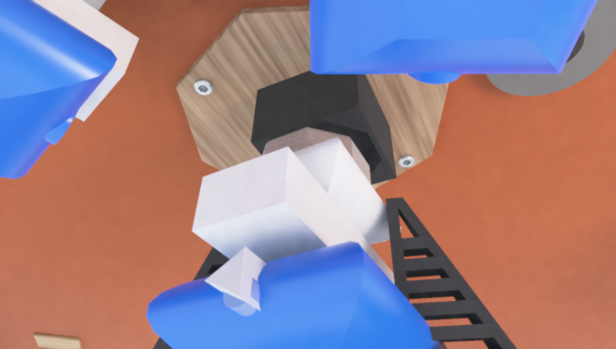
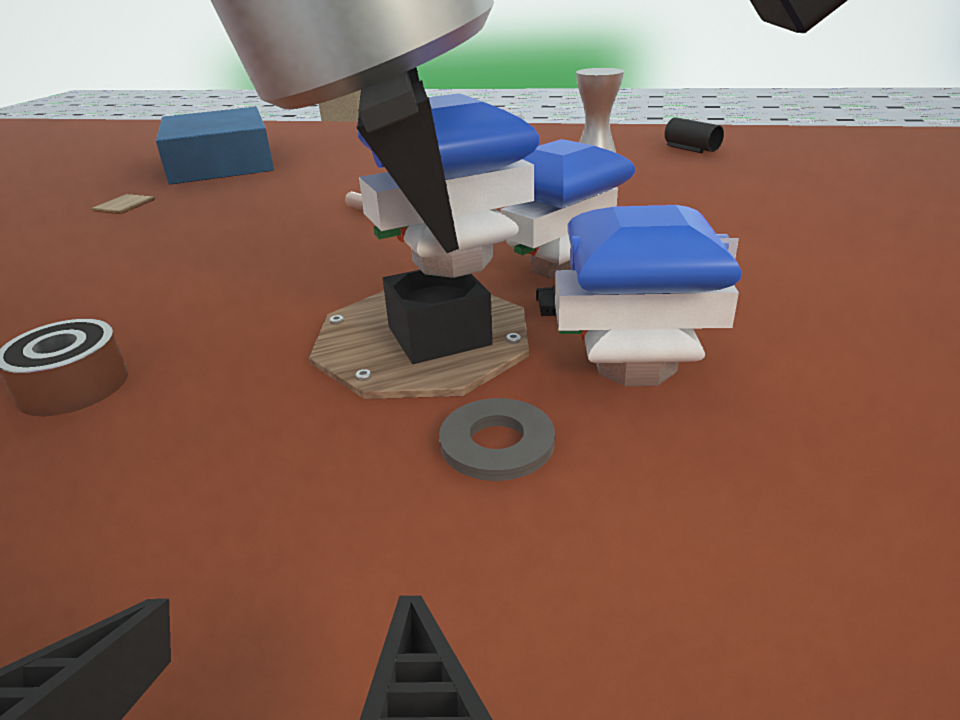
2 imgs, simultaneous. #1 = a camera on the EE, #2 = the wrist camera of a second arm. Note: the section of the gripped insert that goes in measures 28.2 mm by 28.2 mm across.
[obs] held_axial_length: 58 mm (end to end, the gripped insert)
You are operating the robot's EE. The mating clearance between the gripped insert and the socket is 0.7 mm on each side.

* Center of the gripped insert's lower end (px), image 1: (312, 164)
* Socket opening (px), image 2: (434, 284)
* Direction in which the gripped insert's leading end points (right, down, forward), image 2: [0.04, 0.85, 0.52]
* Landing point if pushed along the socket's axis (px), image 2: (454, 279)
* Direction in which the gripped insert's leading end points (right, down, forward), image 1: [0.02, -0.78, 0.63]
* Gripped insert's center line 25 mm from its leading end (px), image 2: (448, 196)
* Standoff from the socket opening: 7.5 mm
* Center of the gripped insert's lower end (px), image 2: (453, 261)
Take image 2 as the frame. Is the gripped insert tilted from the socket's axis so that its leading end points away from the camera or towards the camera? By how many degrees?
0°
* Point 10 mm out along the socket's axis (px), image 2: (432, 260)
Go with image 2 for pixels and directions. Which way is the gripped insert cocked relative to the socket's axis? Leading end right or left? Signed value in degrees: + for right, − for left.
0
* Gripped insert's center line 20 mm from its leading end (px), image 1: (311, 227)
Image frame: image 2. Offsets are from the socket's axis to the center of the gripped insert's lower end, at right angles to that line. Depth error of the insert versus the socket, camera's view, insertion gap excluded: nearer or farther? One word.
farther
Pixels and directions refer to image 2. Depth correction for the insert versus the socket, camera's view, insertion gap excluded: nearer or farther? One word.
nearer
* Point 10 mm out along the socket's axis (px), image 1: (327, 188)
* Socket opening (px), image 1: (326, 160)
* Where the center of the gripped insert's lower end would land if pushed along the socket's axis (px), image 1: (312, 144)
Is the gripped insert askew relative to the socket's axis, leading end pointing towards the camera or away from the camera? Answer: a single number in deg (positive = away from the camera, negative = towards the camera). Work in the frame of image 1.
0
